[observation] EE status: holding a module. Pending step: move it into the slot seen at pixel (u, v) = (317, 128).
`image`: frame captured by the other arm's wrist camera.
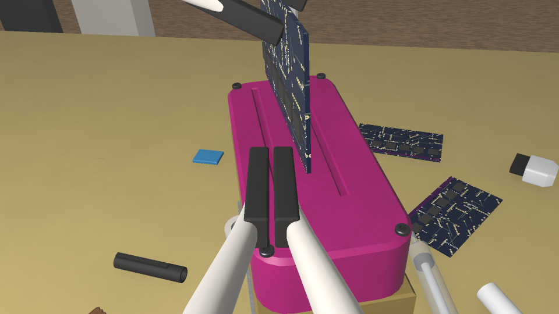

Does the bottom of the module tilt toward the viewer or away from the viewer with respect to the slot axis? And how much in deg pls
Toward, 2.3 degrees

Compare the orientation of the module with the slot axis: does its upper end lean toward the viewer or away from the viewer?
Away

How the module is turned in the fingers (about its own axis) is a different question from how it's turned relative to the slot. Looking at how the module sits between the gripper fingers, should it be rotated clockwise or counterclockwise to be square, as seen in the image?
Clockwise

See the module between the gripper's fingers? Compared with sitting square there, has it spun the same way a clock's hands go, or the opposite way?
It has spun the opposite way to a clock's hands, by 22.3°.

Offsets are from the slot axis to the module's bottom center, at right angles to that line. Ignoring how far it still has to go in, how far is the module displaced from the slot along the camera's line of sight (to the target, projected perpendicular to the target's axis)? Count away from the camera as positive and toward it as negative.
-2 mm

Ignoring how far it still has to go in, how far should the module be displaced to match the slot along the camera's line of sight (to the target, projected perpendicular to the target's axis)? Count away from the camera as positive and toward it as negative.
+2 mm

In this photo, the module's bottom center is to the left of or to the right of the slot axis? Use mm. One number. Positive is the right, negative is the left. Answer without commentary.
-14

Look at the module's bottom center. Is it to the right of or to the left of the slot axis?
Left

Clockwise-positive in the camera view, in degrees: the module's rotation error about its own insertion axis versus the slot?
-1.7°

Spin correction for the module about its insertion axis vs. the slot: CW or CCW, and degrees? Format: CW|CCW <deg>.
CW 1.7
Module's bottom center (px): (284, 114)
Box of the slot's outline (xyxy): [296, 84, 346, 192]
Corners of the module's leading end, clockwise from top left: (266, 75), (269, 74), (309, 170), (305, 170)
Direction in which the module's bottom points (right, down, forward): [0.05, 0.83, 0.56]
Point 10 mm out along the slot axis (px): (317, 108)
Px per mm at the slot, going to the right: 2.3
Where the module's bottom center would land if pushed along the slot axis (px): (285, 132)
